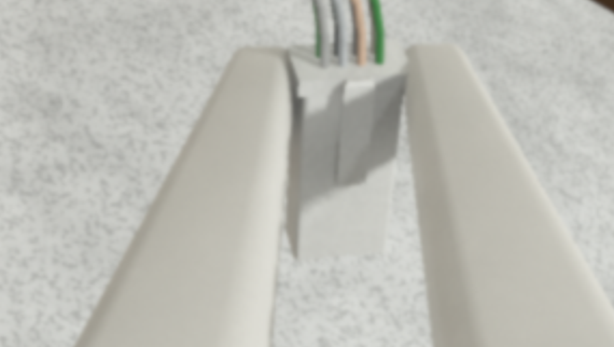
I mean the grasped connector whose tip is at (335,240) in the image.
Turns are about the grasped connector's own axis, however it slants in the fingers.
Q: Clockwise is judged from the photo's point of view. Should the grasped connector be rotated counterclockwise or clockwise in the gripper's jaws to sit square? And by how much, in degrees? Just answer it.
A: 13° clockwise
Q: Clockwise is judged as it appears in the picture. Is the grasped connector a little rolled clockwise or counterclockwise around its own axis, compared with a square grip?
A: Counterclockwise
